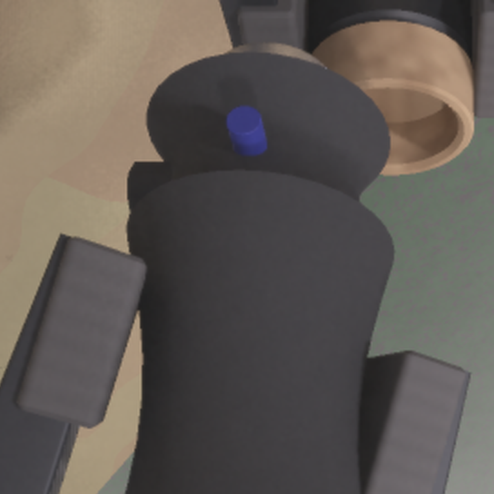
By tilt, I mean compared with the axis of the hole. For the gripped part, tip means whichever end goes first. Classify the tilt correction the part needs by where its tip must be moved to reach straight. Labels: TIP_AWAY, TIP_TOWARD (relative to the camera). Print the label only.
TIP_TOWARD
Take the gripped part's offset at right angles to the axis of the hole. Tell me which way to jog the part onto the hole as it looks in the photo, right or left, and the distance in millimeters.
Right, 15.0 millimeters
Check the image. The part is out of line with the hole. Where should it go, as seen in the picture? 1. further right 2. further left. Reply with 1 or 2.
1
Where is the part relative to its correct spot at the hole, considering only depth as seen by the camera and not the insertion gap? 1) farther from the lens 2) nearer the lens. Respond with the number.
2
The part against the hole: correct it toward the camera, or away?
away
